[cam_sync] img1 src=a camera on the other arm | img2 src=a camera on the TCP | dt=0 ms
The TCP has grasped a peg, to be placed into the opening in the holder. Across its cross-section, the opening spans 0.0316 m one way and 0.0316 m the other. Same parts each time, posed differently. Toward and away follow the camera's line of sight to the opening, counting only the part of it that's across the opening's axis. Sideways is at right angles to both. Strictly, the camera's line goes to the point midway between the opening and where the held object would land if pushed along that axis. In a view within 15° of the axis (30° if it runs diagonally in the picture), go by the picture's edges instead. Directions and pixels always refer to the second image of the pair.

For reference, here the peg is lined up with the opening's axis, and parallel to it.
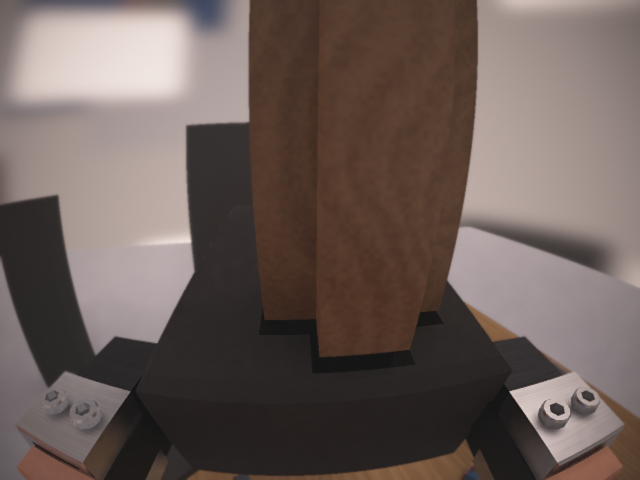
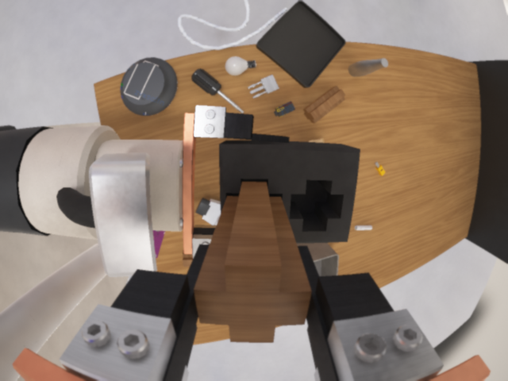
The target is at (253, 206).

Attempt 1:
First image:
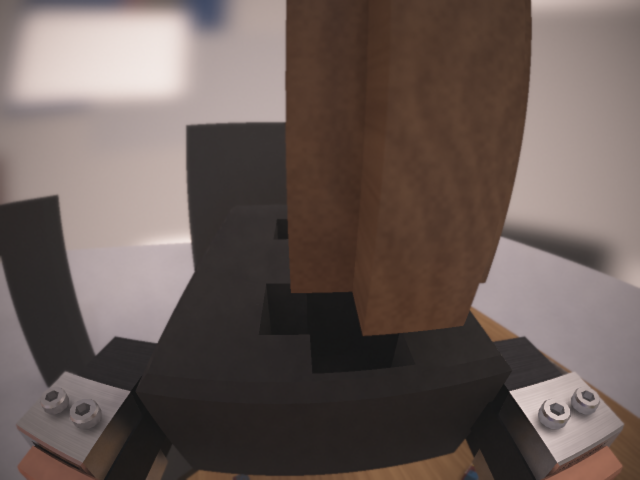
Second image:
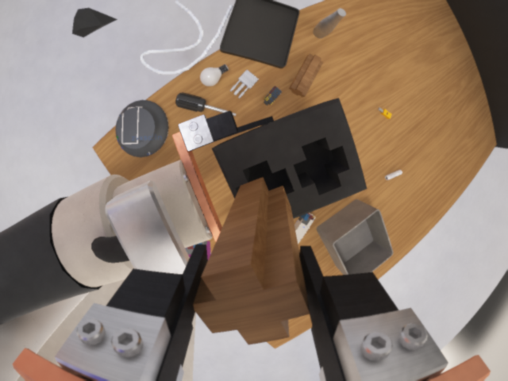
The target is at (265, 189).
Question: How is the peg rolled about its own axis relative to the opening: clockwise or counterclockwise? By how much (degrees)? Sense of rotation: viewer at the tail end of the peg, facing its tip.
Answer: 1° clockwise
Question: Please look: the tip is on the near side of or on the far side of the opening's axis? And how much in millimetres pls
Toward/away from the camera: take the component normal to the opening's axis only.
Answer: 5.8 mm to the far side
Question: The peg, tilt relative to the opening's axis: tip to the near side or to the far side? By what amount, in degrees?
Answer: 1° to the near side
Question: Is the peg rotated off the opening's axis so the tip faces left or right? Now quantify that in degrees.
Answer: 3° right
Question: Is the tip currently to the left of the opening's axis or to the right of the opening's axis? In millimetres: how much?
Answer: 2.2 mm left

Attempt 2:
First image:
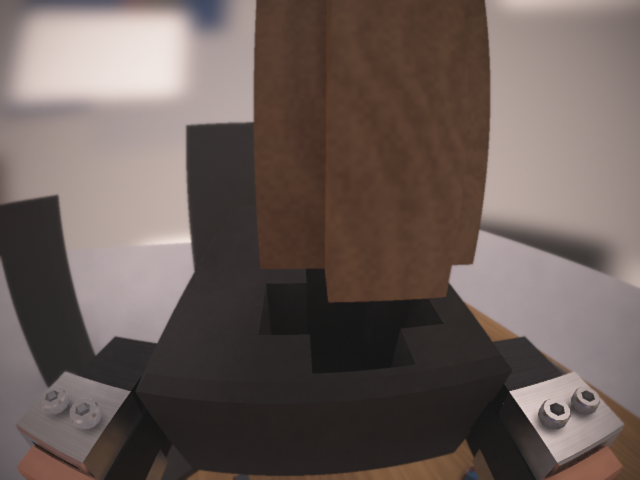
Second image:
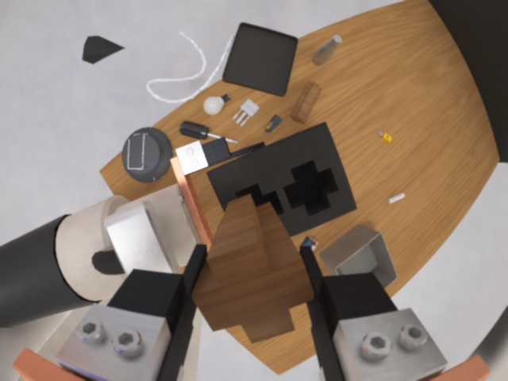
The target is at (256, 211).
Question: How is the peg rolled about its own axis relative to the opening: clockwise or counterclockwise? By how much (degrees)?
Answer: 2° clockwise
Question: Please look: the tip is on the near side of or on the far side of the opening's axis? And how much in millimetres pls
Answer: 3.2 mm to the far side
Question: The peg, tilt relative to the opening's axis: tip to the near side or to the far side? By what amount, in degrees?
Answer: 3° to the far side
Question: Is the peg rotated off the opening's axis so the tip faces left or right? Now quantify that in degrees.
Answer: 5° left
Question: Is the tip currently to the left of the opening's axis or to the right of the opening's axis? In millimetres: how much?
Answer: 2.7 mm left

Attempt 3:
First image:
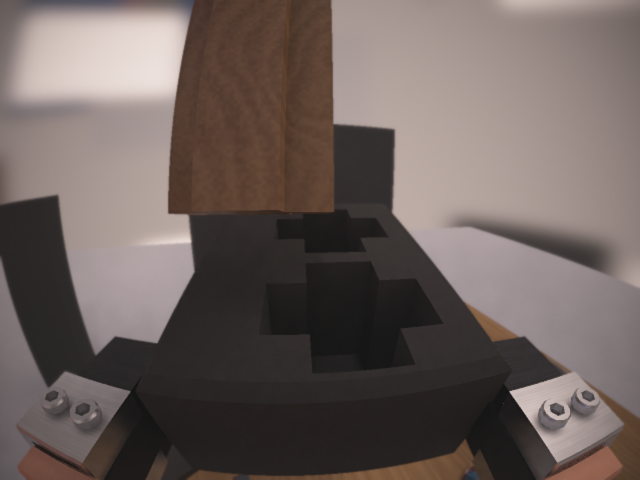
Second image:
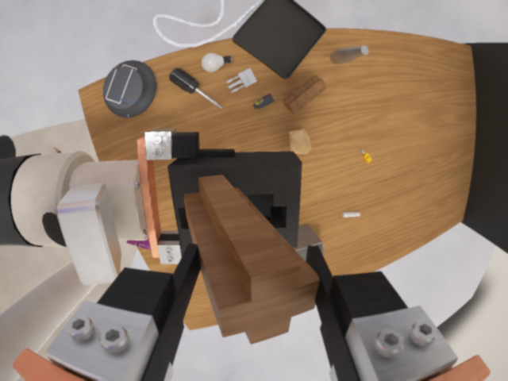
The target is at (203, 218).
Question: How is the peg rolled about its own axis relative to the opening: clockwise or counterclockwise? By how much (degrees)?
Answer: 2° clockwise
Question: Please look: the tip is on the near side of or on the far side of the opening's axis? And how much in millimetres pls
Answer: 20.1 mm to the near side
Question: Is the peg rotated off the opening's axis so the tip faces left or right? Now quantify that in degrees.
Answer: 19° left
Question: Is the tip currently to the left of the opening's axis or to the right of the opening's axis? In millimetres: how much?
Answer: 1.2 mm right
